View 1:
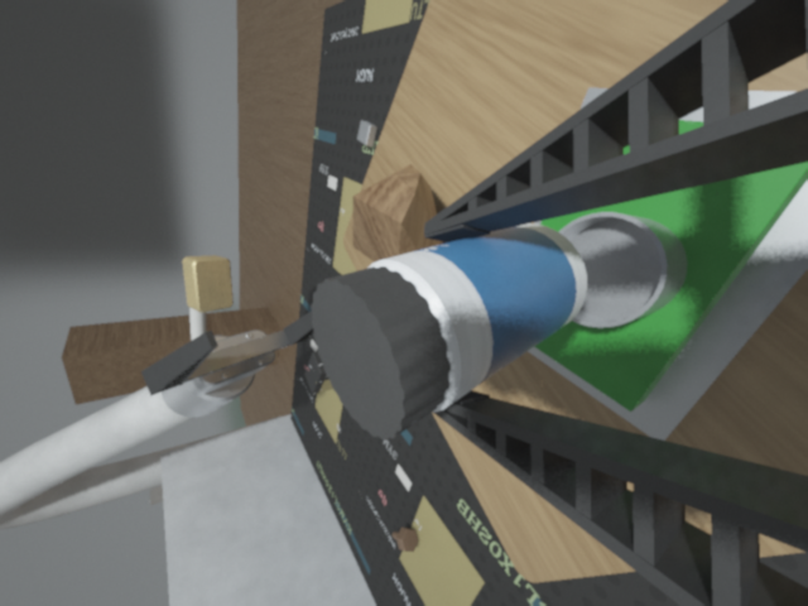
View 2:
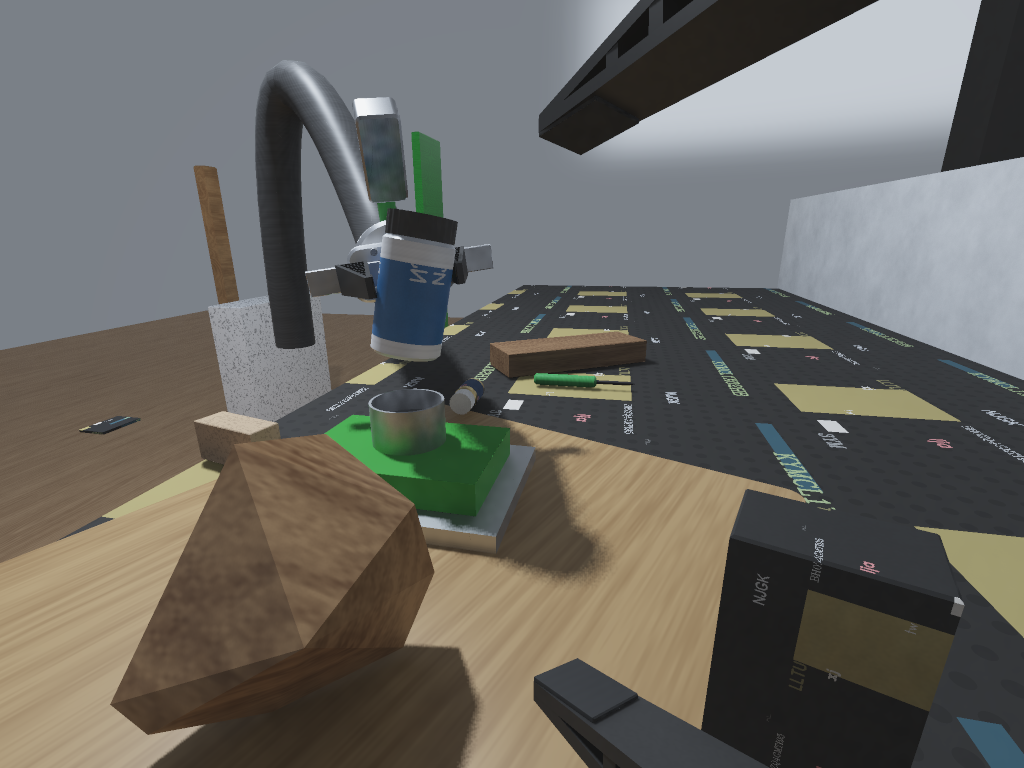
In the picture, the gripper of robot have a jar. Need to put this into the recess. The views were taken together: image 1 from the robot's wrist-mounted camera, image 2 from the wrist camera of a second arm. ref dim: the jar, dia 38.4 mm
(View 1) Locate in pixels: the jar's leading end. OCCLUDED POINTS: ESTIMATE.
(531, 278)

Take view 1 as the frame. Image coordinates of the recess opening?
(595, 271)

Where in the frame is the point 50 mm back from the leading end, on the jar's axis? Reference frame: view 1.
(430, 324)

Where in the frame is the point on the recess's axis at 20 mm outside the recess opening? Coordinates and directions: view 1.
(570, 273)

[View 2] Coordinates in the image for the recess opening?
(406, 400)

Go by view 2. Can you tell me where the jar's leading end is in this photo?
(405, 353)

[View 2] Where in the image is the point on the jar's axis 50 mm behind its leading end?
(417, 262)

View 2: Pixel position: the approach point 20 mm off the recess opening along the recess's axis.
(404, 367)

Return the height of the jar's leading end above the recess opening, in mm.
30 mm

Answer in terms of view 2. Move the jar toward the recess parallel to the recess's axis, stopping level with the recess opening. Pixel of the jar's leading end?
(409, 404)

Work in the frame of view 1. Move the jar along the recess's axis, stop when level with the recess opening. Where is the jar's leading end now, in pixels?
(572, 274)

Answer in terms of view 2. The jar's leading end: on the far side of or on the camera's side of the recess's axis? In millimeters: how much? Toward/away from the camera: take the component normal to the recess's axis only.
camera's side, 9 mm

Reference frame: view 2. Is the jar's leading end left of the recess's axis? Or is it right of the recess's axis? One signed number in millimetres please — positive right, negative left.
1

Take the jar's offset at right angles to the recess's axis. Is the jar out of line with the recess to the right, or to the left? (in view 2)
right

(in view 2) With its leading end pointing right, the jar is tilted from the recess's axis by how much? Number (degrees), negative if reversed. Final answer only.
-11.0

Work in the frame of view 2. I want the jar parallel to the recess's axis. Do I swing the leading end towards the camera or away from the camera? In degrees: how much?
away, 0.8°

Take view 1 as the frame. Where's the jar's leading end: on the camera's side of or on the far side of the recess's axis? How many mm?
far side, 9 mm

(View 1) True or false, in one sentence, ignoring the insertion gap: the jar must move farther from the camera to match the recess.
False, it must not move farther from the camera.
